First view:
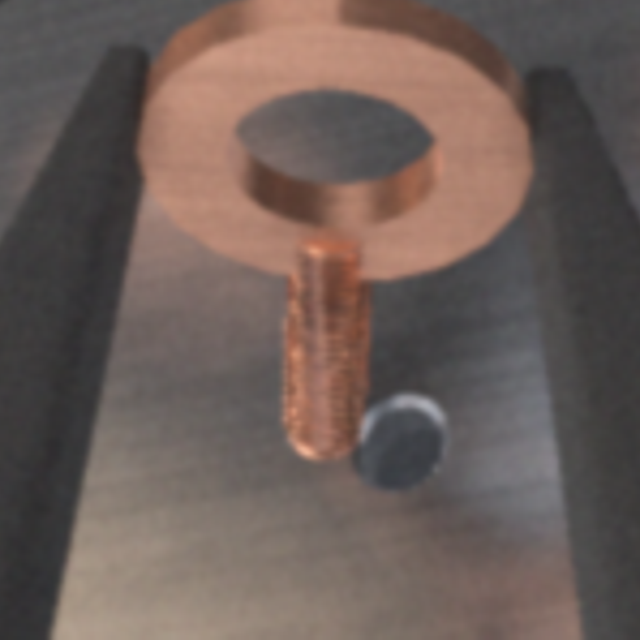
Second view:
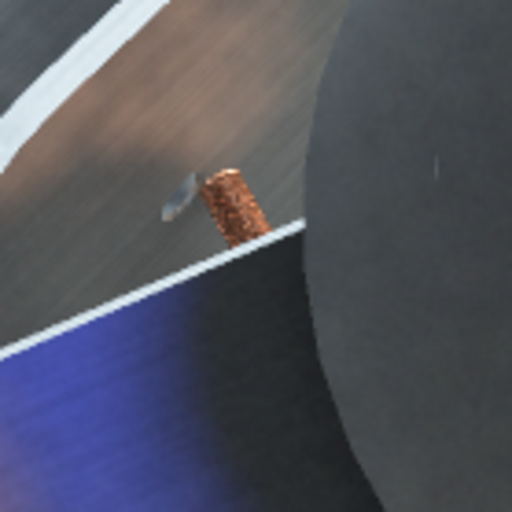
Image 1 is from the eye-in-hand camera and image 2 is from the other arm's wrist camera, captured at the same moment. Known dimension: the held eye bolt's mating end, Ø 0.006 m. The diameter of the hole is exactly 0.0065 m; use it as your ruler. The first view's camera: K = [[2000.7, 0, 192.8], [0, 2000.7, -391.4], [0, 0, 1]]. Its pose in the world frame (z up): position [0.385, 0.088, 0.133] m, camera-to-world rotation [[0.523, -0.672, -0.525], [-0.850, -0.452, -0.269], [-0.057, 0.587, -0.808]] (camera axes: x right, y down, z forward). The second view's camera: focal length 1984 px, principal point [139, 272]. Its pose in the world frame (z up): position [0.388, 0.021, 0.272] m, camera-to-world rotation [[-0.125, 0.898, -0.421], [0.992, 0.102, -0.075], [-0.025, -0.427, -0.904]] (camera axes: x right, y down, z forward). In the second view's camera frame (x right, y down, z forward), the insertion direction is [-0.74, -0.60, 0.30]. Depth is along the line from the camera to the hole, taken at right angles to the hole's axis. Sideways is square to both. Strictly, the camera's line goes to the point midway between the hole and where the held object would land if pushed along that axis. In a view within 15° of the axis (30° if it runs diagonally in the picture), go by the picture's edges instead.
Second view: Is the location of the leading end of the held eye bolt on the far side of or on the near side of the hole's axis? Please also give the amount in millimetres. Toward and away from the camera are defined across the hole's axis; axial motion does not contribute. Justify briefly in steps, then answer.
The second view: leading end at [219, 182], hole at [182, 197]
The first view: leading end at [324, 425], hole at [399, 443]
Let g be the gap along the axis, d the offset away from the second view's camera, and s the offset downward in the second view
s ≈ -4.4 mm
In the second view it looks 2.6 mm out along the axis: 0.95 g + 0.31 d = 2.6
In the first view it looks 4.0 mm out along the axis: 0.59 g + 0.8 d - 0.09 s = 4.0
Solving: g = 1.7 mm, d = 3.3 mm
Answer: far side, 3.3 mm
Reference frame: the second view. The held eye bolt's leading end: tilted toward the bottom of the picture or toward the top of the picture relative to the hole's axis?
up
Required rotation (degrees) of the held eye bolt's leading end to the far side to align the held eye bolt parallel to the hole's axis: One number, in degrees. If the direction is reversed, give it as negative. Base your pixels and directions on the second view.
-9
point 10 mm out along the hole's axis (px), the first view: [351, 367]
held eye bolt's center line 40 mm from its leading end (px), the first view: [336, 65]
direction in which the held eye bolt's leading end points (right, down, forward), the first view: [0.02, 0.81, 0.59]
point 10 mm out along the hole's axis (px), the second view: [241, 244]
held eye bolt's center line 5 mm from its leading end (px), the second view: [237, 214]
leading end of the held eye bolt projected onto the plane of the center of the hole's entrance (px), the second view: [209, 175]
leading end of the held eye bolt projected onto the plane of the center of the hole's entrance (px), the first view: [332, 437]
